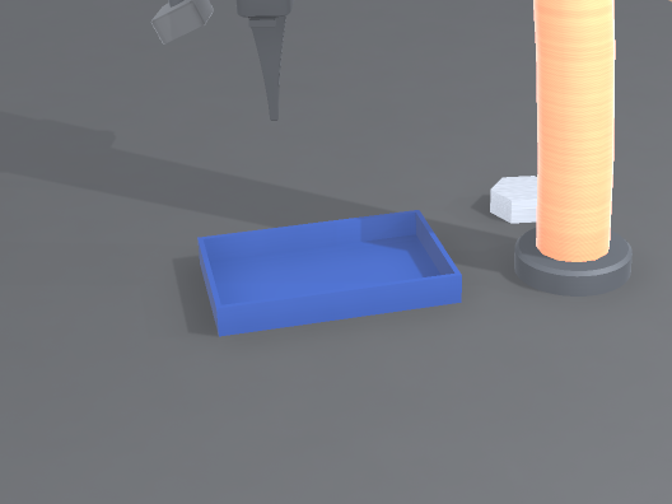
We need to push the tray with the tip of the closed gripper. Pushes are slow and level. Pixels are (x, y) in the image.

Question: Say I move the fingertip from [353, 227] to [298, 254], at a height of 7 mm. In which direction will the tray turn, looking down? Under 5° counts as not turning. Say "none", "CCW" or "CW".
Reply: CCW
